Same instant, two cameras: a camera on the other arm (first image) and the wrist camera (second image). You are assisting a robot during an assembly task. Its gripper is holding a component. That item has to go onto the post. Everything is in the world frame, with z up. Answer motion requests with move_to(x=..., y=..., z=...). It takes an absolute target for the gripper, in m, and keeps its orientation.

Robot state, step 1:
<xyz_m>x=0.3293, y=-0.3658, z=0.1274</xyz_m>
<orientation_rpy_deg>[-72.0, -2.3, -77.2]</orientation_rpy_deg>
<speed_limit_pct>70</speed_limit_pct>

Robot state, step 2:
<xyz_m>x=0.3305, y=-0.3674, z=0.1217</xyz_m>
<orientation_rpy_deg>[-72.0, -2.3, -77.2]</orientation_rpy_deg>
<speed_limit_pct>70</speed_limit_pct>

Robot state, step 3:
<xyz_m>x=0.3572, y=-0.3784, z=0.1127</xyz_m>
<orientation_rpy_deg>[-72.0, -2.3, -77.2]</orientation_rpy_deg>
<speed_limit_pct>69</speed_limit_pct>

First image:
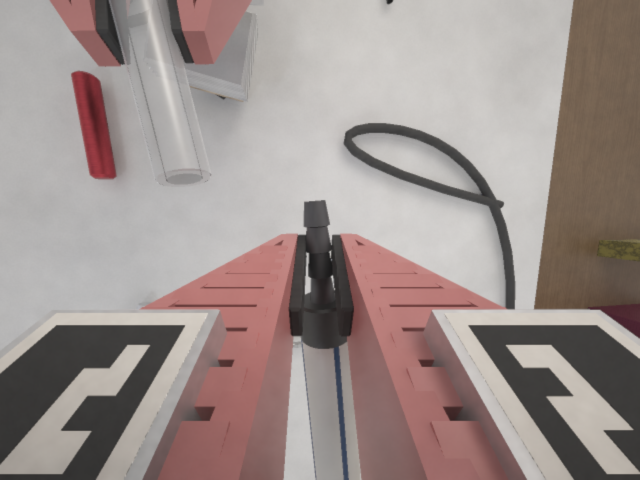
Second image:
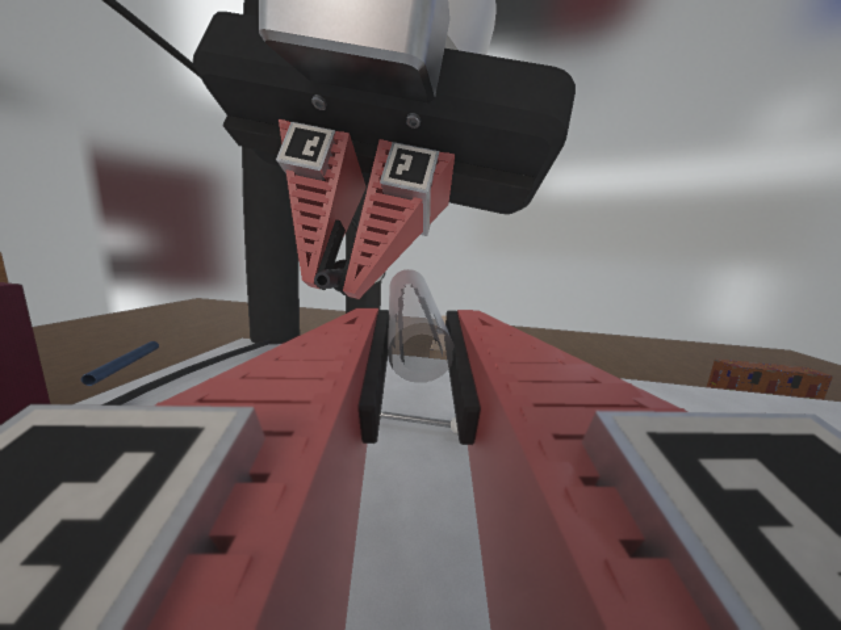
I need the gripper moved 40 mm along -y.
move_to(x=0.3572, y=-0.4184, z=0.1127)
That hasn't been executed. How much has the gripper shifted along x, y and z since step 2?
x=0.0267, y=-0.0110, z=-0.0090
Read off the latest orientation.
[-72.0, -2.3, -77.2]
